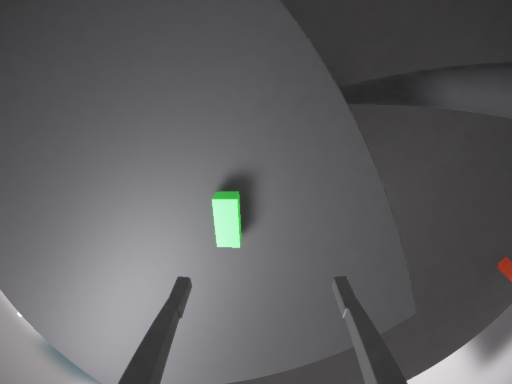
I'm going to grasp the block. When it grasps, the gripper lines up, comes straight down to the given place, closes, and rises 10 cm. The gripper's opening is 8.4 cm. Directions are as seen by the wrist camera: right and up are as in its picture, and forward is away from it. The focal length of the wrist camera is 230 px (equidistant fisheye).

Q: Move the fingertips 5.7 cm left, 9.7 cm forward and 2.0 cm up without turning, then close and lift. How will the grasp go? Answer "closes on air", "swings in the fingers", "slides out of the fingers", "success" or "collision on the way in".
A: success

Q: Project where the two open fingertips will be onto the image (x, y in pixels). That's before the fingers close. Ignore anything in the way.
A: (163, 225) and (244, 226)

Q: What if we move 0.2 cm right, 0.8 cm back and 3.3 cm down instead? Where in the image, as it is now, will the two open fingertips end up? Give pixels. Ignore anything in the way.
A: (196, 335) and (334, 333)

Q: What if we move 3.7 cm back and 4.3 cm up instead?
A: (163, 218) and (365, 218)

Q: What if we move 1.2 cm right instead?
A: (210, 283) and (350, 279)

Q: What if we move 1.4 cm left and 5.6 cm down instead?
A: (180, 351) and (303, 355)

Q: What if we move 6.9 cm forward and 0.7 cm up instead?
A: (212, 244) and (308, 244)

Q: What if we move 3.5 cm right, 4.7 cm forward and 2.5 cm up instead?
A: (252, 229) and (356, 226)

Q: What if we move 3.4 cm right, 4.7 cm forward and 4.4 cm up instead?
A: (249, 205) and (355, 204)
